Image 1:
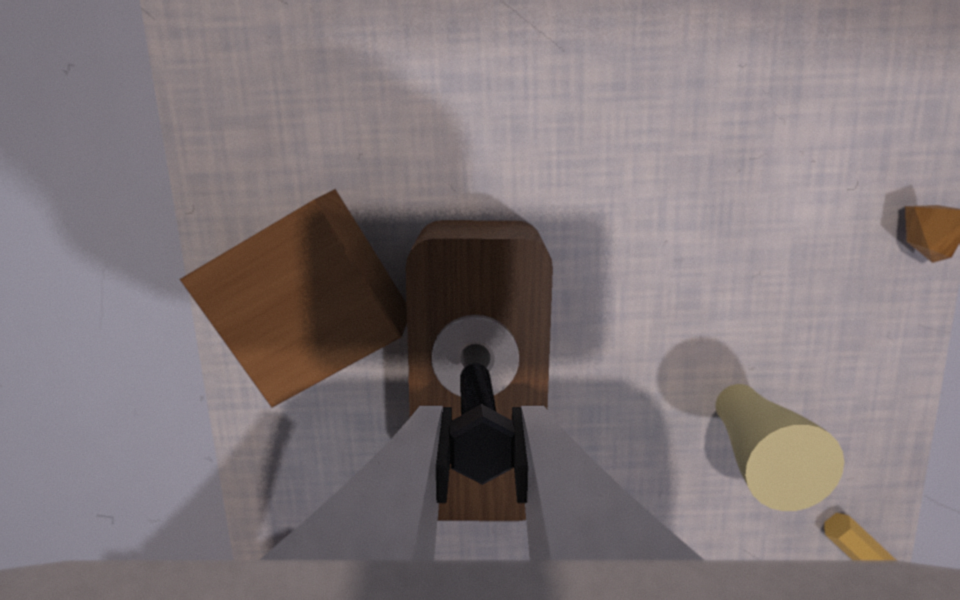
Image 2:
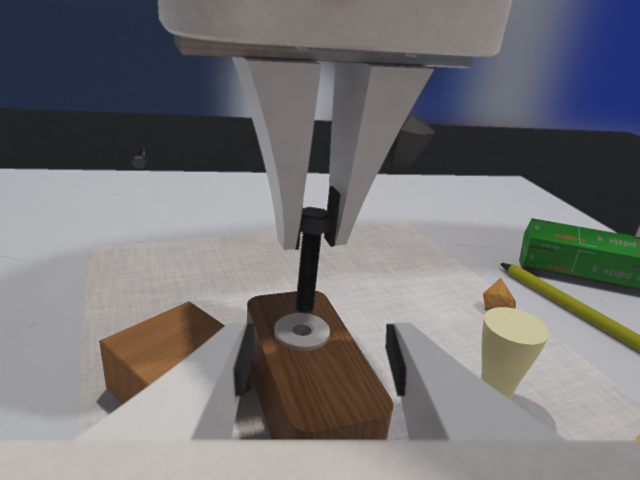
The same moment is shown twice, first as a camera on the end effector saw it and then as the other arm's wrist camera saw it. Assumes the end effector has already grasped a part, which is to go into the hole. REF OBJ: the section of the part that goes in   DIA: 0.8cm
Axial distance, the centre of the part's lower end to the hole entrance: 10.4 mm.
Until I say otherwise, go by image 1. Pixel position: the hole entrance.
(475, 359)
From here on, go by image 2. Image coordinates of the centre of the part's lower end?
(304, 308)
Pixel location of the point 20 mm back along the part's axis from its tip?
(308, 265)
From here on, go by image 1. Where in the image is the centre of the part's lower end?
(475, 376)
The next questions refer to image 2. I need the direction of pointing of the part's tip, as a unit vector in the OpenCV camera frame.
[-0.10, 0.92, 0.37]
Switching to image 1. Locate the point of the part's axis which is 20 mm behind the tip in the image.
(478, 406)
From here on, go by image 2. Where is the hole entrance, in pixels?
(302, 328)
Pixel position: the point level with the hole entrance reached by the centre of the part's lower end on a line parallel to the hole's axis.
(302, 329)
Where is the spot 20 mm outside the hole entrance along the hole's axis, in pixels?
(305, 288)
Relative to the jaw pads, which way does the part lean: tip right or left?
left
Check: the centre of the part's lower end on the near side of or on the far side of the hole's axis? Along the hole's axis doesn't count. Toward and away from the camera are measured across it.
near side
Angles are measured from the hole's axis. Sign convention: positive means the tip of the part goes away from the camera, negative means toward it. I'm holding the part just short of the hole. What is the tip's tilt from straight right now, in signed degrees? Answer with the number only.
-4.0
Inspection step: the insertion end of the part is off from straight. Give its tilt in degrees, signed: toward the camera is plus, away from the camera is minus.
4.0°
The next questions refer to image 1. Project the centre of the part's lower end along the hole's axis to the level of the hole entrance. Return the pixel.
(475, 361)
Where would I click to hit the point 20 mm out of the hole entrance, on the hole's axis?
(474, 389)
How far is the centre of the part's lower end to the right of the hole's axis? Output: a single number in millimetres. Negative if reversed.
0.0
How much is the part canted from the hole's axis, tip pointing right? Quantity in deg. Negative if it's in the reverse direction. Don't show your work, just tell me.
-2.5
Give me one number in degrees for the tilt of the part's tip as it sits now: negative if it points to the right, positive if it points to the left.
+2.5°
